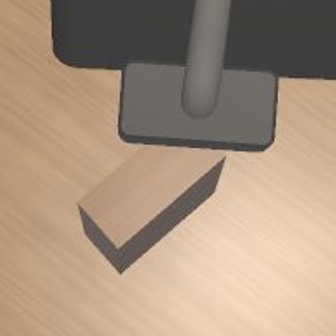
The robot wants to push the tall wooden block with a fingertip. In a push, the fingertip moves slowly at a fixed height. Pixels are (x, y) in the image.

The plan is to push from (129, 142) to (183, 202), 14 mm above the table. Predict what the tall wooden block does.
It slides, and turns clockwise by about 45° (seen from above).
